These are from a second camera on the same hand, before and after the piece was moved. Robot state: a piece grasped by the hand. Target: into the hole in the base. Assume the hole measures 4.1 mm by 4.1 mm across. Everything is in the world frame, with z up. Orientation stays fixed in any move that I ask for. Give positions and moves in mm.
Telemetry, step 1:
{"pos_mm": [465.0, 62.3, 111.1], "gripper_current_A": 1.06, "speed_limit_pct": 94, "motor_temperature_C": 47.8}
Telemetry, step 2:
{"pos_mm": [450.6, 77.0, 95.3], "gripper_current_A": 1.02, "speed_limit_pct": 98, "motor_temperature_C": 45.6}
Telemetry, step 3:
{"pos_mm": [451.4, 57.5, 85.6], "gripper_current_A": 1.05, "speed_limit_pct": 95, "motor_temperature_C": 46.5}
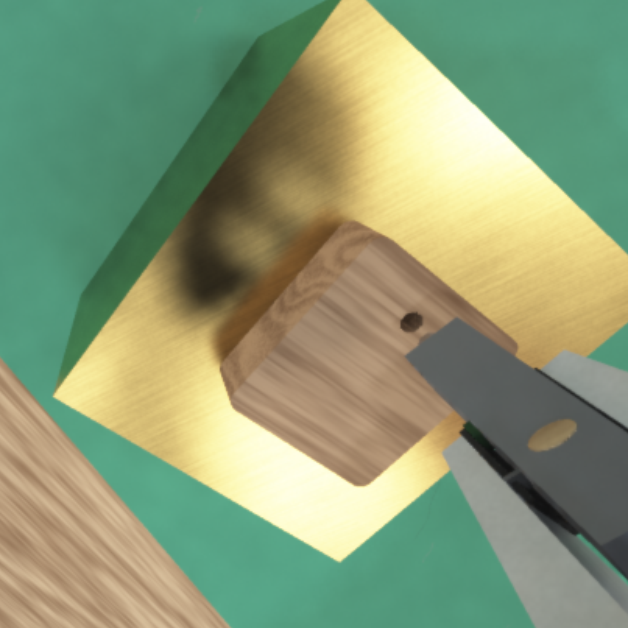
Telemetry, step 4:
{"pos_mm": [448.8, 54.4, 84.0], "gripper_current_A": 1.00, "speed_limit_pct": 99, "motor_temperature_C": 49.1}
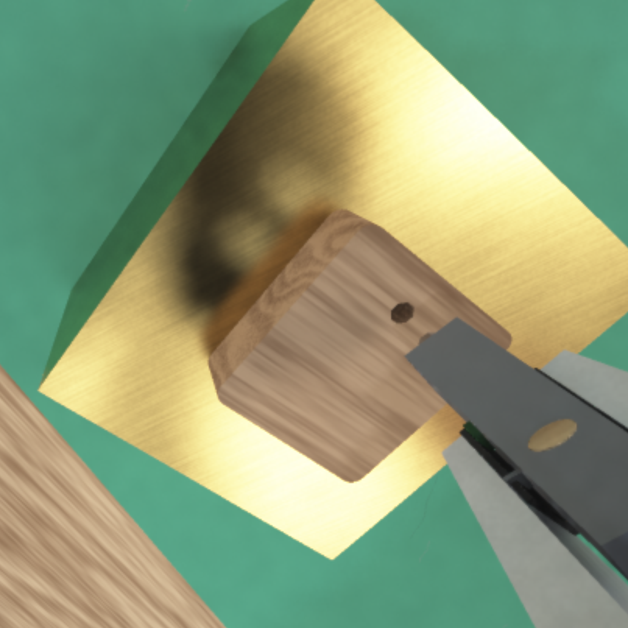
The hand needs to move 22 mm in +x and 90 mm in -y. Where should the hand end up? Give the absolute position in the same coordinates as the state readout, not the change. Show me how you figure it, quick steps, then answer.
Now at [448.8, 54.4, 84.0]
Move by [22.0, -90.0, 0.0]
x: 448.8 + 22.0 = 470.8
y: 54.4 - 90.0 = -35.6
z: 84.0 + 0.0 = 84.0
=> [470.8, -35.6, 84.0]

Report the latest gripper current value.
1.00 A
